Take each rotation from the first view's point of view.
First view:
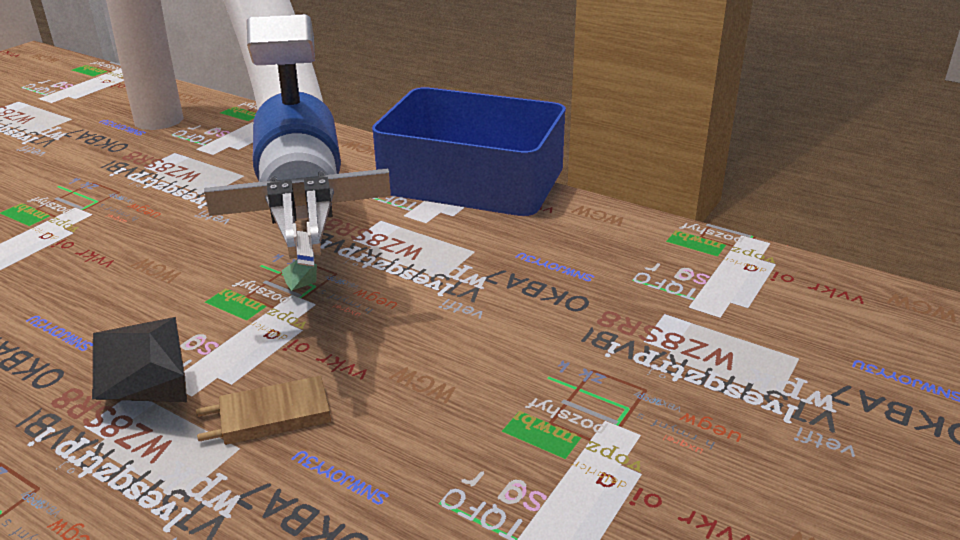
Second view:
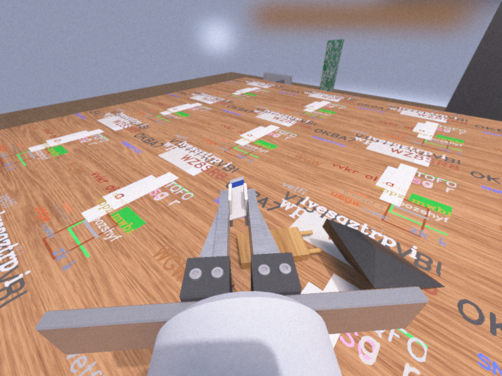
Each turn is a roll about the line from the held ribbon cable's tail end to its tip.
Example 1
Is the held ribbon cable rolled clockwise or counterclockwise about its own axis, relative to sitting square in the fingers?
Clockwise

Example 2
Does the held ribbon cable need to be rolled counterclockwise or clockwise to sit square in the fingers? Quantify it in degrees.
Counterclockwise, 18°

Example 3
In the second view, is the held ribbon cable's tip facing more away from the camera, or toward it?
Away
